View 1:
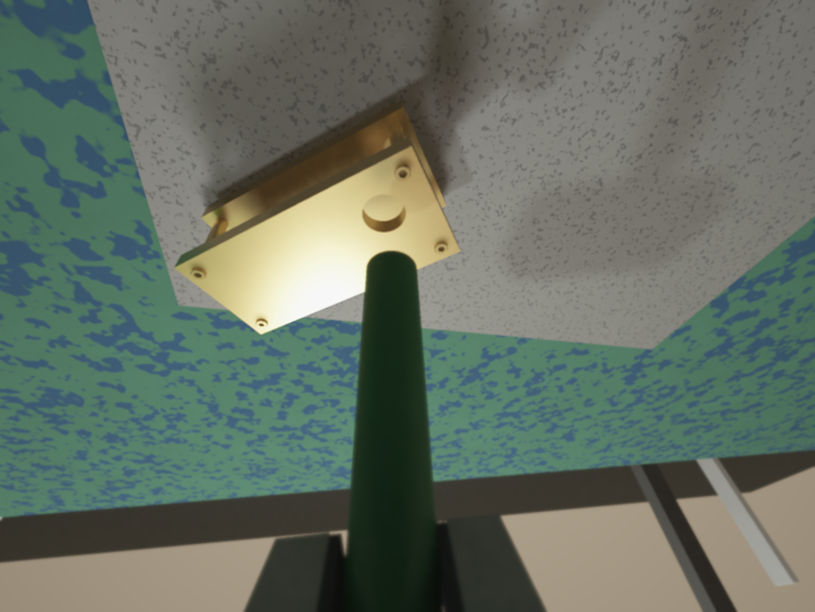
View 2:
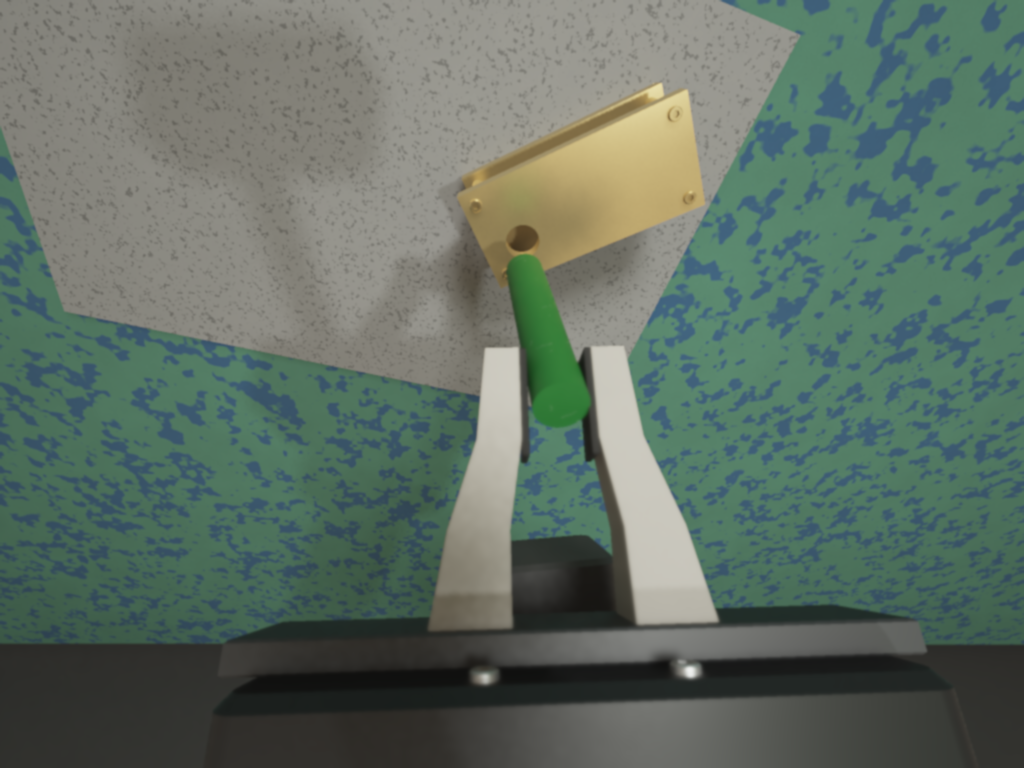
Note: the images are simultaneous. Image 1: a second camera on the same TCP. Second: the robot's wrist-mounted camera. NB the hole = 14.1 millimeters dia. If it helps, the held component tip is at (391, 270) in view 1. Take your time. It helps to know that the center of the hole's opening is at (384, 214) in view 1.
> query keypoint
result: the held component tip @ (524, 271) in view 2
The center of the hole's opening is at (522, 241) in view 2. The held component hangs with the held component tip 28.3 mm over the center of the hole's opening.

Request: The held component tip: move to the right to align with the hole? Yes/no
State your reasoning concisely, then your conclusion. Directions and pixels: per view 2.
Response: Tip at (524, 271), hole at (522, 241)
Gap along the axis ≈ 28.3 mm
Pushed straight in, it lands at (520, 244)
Its miss has a component of 2.2 px to the left
Scale that way ≈ 2.39 px/mm
Offset = 2.2 / 2.39 = 0.9 mm
Final answer: yes

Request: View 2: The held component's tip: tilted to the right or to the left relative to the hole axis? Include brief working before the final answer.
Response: Tip at (524, 271)
50 mm back along its center line: (544, 342)
If it were straight, that would be at (533, 344)
The difference has a component of 10.3 px to the right
At about 3.58 px/mm, that's 10.3 / 3.58 = 2.9 mm
Its back end leans asin(2.9 / 50) = 3° that way, so its tip points to the left
Final answer: left

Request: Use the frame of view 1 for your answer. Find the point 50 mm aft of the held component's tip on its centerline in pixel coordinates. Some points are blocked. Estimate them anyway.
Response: (392, 467)

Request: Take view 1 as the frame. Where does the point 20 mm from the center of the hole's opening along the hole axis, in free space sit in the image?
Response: (387, 253)

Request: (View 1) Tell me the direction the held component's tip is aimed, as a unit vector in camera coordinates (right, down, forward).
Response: [-0.03, -0.74, 0.67]

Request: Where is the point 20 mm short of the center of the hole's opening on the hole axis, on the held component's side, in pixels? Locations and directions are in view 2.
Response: (525, 260)

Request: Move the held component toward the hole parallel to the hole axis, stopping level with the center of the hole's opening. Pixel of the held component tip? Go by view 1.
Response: (386, 211)

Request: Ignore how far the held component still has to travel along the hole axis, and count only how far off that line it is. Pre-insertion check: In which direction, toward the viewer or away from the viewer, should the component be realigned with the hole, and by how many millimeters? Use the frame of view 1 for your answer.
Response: Away from the viewer, 1.0 mm

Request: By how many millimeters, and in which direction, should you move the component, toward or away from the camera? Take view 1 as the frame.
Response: 1.0 mm away from the camera
